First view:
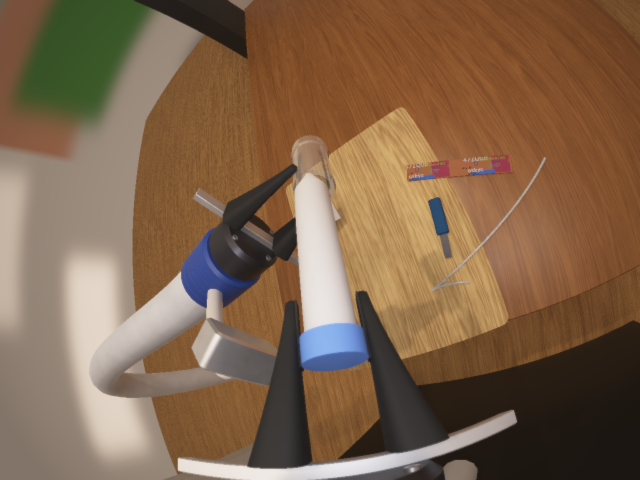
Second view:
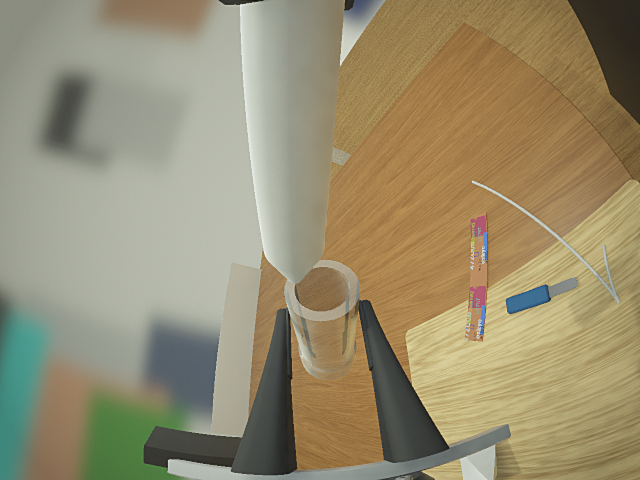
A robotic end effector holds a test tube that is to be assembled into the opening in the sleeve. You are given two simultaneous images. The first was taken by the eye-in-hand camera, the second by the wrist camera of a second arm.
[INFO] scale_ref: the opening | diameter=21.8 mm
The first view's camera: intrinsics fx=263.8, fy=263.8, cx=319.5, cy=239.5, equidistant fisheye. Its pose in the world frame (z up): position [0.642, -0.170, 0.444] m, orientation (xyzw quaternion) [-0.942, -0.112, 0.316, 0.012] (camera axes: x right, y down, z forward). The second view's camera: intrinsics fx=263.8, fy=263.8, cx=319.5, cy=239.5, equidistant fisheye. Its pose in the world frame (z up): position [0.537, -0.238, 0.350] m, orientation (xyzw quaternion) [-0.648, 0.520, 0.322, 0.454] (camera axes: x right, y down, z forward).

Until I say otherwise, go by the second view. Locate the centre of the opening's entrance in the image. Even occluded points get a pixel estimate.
[322, 287]
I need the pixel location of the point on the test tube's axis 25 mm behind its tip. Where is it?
[293, 234]
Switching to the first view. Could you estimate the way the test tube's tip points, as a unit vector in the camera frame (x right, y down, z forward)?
[-0.11, -0.73, 0.67]
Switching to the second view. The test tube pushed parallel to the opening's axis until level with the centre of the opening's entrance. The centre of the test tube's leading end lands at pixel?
[295, 280]
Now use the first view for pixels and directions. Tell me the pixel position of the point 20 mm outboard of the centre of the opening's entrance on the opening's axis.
[316, 204]
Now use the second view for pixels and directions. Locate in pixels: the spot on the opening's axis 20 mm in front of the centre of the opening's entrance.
[318, 252]
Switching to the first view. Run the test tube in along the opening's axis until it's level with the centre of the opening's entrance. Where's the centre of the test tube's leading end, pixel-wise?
[309, 175]
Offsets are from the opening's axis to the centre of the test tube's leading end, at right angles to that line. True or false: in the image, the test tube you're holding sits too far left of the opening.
True
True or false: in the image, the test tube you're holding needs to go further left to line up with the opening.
False
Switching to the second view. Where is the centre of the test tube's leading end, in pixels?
[295, 278]
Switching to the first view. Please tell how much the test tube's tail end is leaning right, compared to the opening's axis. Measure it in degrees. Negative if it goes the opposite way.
1
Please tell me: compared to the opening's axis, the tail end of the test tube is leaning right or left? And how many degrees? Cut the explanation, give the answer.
1° right
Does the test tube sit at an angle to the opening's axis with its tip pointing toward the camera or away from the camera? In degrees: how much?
7° toward
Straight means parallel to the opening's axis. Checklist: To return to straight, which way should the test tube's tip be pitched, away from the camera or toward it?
The tip should be pitched 7° away from the camera.
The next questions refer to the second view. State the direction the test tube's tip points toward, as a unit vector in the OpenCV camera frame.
[-0.05, 0.69, 0.73]
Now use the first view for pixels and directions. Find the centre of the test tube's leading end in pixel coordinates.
[309, 176]
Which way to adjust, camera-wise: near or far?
Far.
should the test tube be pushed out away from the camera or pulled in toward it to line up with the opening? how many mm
pushed out away from the camera, 11.1 mm
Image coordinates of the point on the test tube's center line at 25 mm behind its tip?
[312, 199]
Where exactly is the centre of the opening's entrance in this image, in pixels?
[314, 188]
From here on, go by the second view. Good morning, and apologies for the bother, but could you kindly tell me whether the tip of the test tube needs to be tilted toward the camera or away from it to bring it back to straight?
Toward
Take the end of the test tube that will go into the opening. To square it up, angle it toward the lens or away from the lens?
Toward the lens
